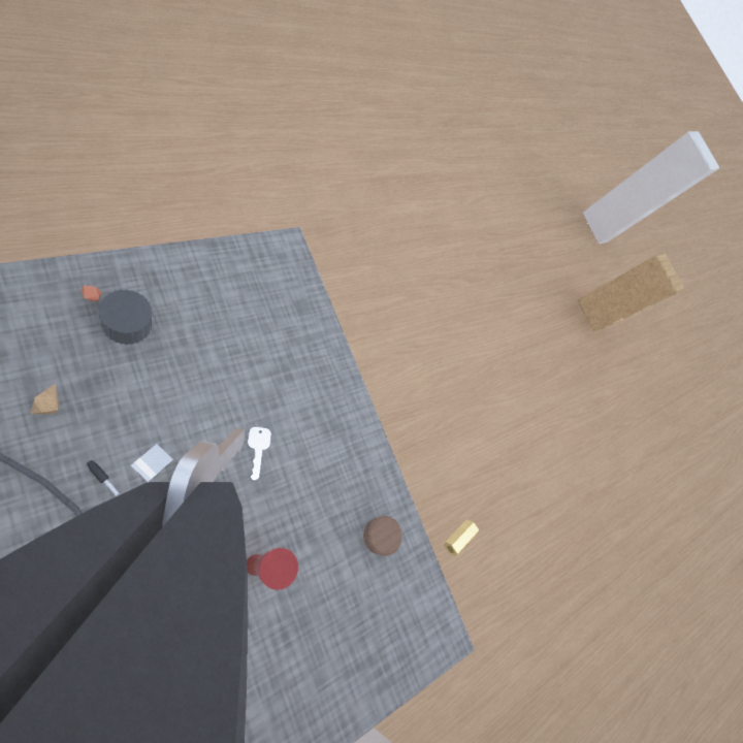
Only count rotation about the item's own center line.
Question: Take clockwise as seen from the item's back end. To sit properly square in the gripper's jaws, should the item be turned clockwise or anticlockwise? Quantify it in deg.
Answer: Anticlockwise, 14°
